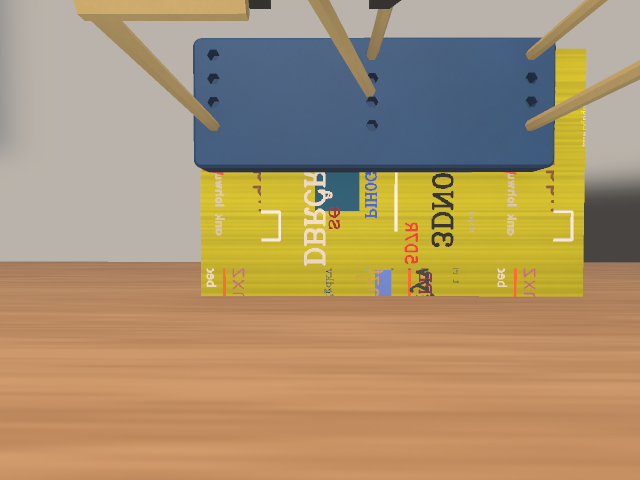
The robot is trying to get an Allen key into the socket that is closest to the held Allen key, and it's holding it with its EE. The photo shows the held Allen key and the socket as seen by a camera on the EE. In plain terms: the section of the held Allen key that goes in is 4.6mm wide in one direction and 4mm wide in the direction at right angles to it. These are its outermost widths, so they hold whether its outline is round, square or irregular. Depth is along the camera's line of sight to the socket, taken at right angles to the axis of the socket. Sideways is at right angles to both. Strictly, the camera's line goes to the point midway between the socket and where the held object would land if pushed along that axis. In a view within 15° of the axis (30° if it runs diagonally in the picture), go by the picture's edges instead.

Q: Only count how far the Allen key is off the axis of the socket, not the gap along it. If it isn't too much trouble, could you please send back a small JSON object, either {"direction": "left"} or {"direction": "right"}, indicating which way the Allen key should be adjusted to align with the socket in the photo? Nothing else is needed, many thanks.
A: {"direction": "right"}
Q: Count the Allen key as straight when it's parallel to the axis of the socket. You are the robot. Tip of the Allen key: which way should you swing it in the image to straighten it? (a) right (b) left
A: b
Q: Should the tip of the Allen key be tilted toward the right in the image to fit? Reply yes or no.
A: no
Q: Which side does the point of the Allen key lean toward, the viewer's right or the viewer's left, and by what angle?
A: The viewer's right, 17.9°
